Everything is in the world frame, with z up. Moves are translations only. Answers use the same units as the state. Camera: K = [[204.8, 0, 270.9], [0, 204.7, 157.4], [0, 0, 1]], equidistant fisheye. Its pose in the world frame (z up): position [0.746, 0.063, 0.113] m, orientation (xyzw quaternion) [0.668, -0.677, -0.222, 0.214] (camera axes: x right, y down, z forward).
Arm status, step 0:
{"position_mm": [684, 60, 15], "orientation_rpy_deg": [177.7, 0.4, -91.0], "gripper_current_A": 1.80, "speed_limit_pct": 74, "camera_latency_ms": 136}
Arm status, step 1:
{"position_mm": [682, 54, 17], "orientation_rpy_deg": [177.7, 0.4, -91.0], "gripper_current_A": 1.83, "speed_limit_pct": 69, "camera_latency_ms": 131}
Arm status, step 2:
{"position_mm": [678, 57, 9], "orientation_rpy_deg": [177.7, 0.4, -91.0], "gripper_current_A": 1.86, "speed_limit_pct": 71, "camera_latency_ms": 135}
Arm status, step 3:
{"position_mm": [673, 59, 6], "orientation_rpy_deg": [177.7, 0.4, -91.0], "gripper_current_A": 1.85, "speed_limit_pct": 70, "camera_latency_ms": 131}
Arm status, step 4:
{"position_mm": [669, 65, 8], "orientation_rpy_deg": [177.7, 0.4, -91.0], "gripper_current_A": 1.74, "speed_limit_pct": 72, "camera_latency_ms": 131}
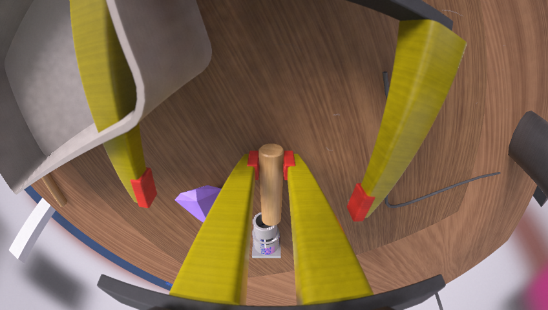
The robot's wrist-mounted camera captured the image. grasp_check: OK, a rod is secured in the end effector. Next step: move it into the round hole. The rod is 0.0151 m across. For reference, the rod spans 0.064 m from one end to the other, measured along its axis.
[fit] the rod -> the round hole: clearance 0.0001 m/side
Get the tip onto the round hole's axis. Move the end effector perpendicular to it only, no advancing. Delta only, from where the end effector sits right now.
[0, 5, -2]
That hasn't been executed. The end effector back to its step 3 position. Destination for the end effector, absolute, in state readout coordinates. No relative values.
[673, 59, 6]
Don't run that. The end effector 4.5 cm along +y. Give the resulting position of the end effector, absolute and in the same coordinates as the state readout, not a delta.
[669, 110, 8]
